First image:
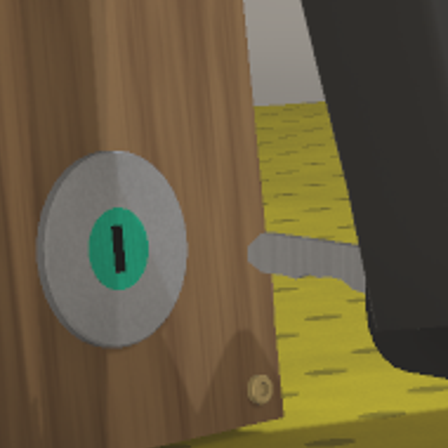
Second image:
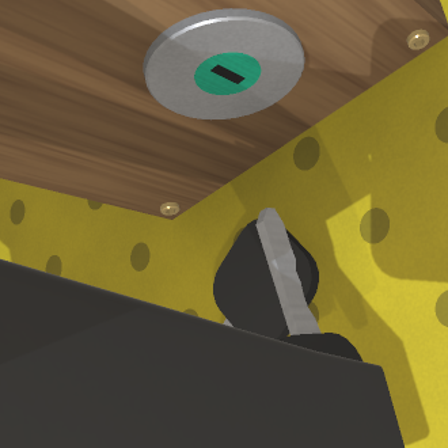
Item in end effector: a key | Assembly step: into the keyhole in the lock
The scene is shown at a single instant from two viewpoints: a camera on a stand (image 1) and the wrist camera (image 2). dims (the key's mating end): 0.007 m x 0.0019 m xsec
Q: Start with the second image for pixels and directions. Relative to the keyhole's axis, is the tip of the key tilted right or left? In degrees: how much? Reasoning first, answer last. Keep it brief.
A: Tip at [267, 210]
20 mm back along its center line: [298, 309]
If it were straight, that would be at [294, 307]
The difference has a component of 3.8 px right
At about 5.5 px/mm, that's 3.8 / 5.5 = 0.7 mm
Its rear end leans asin(0.7 / 20) = 2° that way, so its tip points left
Answer: 2° left

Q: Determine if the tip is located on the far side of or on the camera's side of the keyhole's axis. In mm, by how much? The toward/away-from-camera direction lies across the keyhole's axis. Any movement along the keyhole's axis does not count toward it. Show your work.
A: The second image: tip at [267, 210], keyhole at [228, 74]
The first image: tip at [252, 253], keyhole at [118, 248]
Let g be the gap along the axis, d the offset away from the second image's camera, and s the offset to the right in the second image
s ≈ 0.3 mm
In the second image it looks 24.4 mm out along the axis: 0.81 g + 0.58 d = 24.4
In the first image it looks 0.7 mm across the axis (down is positive): 0.87 d + 0.49 s = 0.7
Solving: g = 29.7 mm, d = 0.6 mm
Answer: 0.6 mm to the far side
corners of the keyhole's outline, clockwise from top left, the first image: [110, 226], [121, 224], [126, 271], [115, 273]
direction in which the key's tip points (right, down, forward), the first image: [-0.64, -0.02, 0.77]
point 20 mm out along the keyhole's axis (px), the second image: [252, 164]
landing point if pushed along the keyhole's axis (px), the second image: [230, 75]
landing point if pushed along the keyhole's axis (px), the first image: [118, 253]
